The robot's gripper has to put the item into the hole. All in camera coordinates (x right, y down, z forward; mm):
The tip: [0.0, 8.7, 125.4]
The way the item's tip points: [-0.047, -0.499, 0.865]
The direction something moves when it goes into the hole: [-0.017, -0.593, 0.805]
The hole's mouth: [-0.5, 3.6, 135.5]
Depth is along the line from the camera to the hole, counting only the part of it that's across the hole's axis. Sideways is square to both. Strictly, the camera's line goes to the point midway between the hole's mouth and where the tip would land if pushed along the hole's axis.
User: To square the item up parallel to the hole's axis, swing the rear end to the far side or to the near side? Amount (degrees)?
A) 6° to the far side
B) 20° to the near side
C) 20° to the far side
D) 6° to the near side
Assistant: A
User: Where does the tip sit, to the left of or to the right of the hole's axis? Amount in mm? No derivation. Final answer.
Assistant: 0.3 mm right
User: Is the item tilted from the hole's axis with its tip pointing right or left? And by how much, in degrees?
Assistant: 2° left
